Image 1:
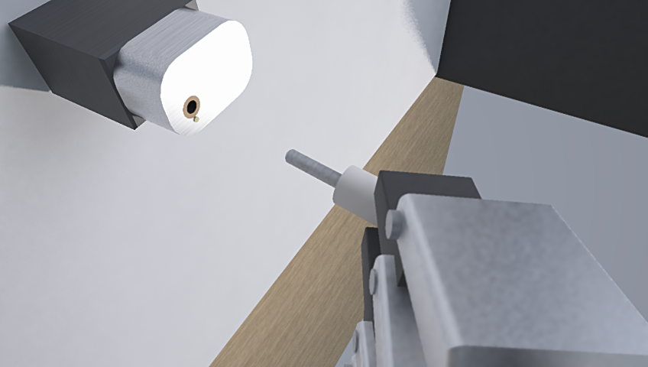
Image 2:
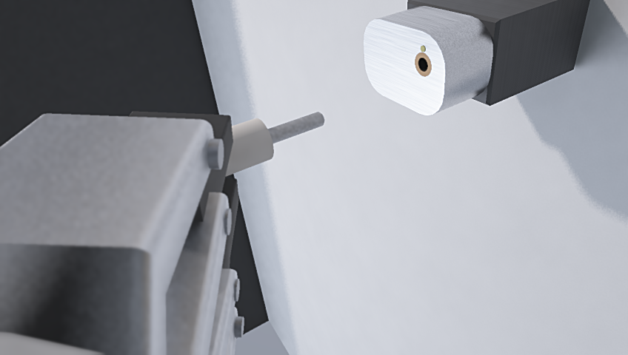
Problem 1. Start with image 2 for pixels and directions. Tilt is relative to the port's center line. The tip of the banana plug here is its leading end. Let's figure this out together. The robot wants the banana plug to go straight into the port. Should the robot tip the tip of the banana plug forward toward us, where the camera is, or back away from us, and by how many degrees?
Forward toward us, 5 degrees.
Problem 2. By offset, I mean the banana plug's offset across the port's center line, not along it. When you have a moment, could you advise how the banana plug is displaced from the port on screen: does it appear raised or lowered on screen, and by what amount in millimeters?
Lowered, 4.4 mm
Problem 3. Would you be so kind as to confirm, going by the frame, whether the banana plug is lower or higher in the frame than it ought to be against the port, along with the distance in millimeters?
Lower, 4.4 mm
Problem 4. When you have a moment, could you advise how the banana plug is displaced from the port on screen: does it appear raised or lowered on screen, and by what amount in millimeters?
Lowered, 4.4 mm
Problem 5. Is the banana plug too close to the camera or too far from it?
Too close
